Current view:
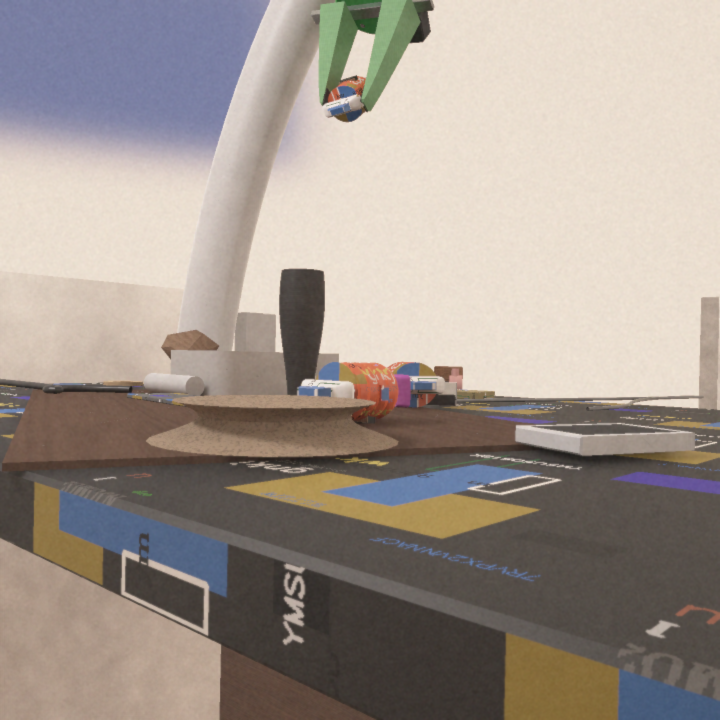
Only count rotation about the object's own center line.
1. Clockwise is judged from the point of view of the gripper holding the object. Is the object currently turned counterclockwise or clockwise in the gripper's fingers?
Clockwise
